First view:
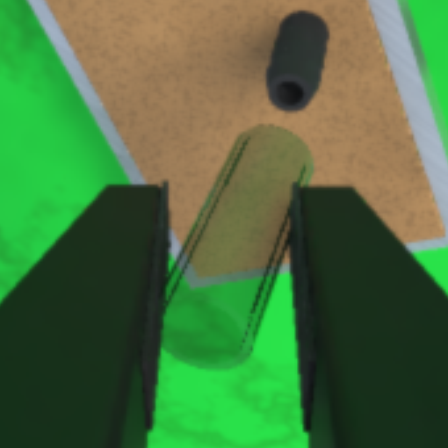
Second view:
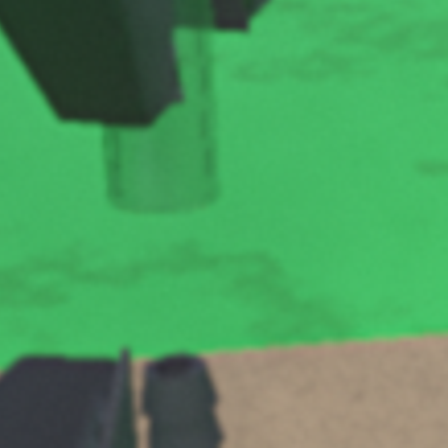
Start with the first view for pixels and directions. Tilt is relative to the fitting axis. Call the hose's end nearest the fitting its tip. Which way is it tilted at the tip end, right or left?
right

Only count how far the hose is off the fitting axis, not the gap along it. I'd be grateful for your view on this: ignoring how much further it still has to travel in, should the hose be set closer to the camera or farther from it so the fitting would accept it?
farther

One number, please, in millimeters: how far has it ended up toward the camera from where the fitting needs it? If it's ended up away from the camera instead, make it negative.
+2.1 mm

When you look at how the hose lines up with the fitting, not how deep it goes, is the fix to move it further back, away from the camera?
Yes
